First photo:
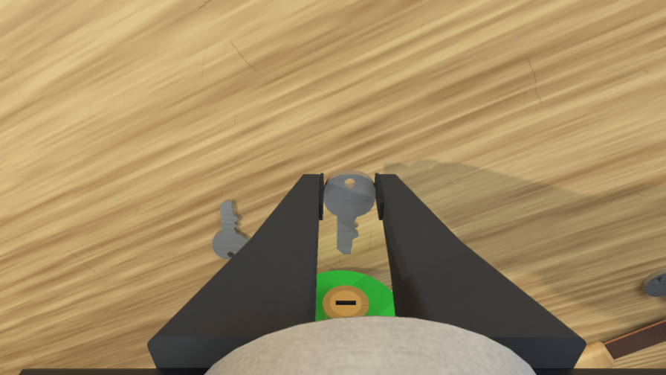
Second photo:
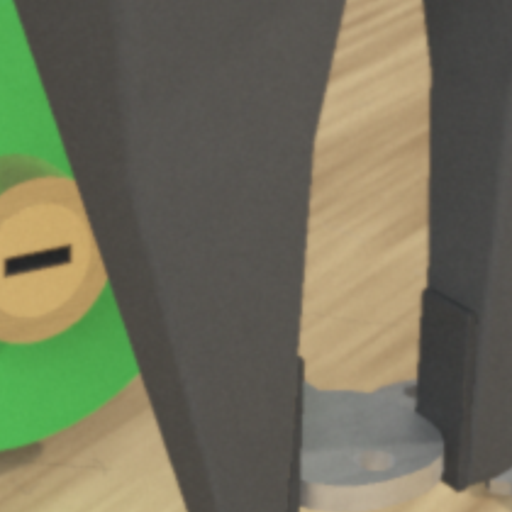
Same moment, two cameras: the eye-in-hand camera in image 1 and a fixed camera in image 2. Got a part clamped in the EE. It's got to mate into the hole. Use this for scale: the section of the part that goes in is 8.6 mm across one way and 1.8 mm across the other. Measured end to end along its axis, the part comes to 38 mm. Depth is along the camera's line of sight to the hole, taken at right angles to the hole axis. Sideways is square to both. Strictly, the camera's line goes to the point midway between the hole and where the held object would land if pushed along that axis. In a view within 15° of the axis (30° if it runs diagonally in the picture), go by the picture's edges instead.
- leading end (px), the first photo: [347, 253]
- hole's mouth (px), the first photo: [345, 302]
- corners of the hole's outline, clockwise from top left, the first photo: [335, 300], [355, 300], [356, 305], [335, 305]
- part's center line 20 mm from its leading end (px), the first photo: [348, 213]
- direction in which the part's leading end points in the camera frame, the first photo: [-0.01, 0.84, 0.54]
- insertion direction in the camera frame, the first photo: [0.00, 0.84, 0.54]
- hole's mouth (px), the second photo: [37, 260]
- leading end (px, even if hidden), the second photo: [187, 337]
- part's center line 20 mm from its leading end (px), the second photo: [291, 412]
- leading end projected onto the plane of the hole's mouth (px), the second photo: [38, 232]
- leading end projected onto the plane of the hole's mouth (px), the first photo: [345, 309]
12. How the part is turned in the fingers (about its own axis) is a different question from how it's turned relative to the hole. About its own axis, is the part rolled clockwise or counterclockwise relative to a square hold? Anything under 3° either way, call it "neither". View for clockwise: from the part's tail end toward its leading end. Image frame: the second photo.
neither
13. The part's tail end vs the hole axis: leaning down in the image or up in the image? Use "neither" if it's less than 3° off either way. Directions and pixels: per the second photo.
neither
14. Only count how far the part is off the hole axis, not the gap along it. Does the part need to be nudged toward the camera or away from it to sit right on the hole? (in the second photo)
Away from it
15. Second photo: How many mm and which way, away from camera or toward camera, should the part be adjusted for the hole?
2.3 mm away from the camera.
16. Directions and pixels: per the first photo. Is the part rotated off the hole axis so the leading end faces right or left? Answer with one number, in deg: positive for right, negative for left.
0
